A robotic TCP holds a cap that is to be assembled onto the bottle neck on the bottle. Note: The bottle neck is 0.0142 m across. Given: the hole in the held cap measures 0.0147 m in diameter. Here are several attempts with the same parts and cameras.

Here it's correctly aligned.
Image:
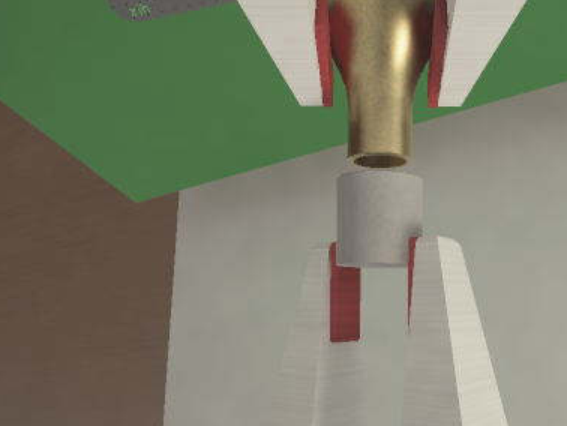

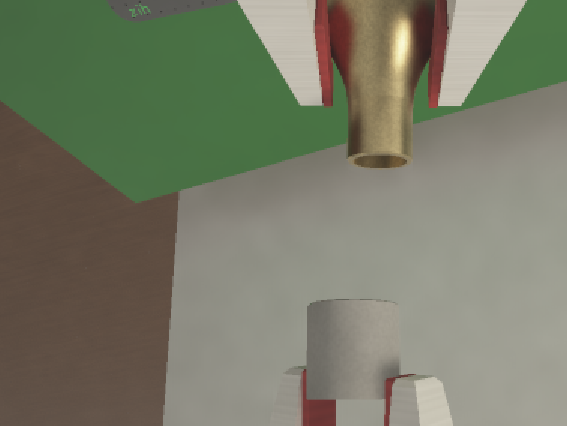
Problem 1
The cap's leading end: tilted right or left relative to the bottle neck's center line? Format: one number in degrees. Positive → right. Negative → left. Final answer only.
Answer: -1
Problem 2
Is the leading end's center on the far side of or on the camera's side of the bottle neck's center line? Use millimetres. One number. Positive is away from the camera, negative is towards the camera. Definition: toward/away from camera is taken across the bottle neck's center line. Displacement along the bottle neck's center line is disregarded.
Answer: -7
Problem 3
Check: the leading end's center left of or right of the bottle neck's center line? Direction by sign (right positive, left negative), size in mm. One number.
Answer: -5
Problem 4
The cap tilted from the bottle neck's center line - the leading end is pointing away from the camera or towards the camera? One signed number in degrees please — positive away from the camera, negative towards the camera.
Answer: 9

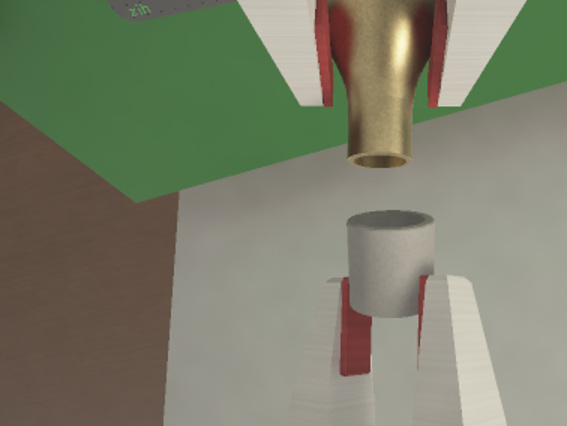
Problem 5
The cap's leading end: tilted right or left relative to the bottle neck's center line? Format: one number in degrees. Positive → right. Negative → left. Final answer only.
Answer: -1
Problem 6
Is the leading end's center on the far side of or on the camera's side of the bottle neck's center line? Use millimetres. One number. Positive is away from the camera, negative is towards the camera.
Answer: -3
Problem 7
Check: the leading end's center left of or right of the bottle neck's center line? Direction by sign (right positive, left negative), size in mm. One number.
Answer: 2
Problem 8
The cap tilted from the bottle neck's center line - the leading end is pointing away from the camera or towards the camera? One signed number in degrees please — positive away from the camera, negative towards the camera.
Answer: -21

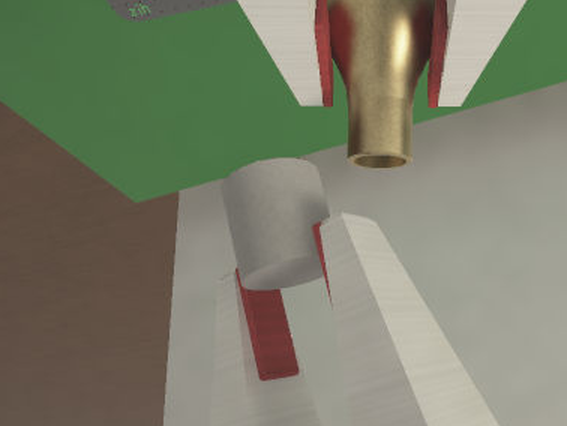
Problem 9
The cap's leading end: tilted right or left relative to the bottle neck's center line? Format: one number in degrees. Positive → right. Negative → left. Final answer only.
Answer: -14
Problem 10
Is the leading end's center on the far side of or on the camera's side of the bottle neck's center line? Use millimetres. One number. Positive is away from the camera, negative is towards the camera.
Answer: -14
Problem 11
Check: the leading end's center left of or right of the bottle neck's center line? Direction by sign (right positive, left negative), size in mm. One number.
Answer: -22
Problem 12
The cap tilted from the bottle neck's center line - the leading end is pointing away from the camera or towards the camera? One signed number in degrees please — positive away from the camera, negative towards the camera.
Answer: 12

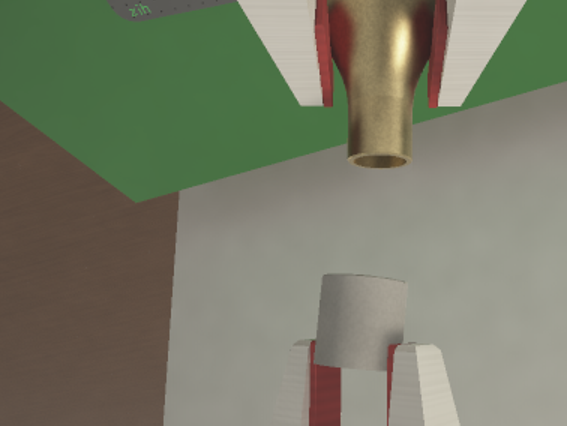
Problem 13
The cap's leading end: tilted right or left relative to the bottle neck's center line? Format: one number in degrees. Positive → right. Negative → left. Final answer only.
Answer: 5
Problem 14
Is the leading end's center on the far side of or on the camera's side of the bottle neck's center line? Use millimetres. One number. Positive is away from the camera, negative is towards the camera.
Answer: 0
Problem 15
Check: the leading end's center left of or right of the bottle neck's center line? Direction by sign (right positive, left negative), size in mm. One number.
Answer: -3
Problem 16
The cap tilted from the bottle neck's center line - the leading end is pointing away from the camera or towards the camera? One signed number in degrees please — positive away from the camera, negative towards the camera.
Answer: 4

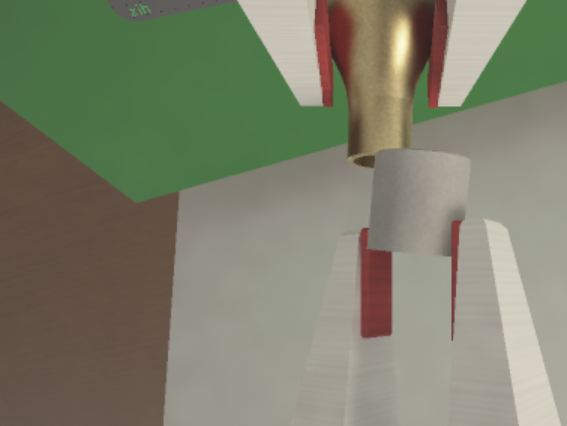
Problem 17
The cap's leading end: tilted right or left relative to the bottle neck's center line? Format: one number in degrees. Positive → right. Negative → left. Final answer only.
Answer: 5
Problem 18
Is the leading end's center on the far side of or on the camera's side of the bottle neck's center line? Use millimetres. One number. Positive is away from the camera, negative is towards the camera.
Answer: -12
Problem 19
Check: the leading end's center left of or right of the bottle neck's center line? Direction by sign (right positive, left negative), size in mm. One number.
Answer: 9
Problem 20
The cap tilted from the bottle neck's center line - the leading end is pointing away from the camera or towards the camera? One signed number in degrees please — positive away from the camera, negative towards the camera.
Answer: -6

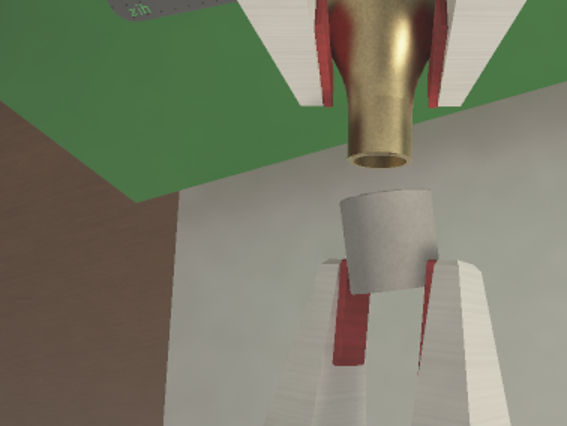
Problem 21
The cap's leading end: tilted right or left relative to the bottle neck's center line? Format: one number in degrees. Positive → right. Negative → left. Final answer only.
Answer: -7
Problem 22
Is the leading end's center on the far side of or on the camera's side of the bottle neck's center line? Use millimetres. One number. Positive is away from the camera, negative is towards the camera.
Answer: -8
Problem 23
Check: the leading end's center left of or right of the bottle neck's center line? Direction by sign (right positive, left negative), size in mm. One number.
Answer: 1
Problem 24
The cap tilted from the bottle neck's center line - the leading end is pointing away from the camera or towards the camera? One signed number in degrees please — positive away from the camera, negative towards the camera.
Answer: -3

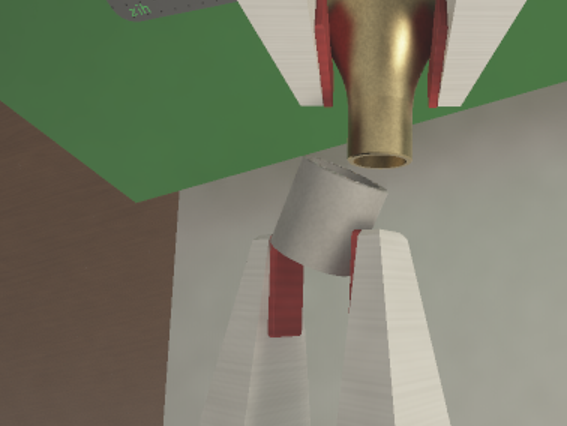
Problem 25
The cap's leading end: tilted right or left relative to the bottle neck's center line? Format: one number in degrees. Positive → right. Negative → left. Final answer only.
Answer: 23
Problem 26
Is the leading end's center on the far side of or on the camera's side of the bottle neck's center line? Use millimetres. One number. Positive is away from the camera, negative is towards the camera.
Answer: -8
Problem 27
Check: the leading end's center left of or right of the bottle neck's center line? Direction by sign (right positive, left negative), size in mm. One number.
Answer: -7
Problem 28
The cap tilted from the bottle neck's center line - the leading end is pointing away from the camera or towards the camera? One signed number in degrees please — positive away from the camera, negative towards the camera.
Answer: -18
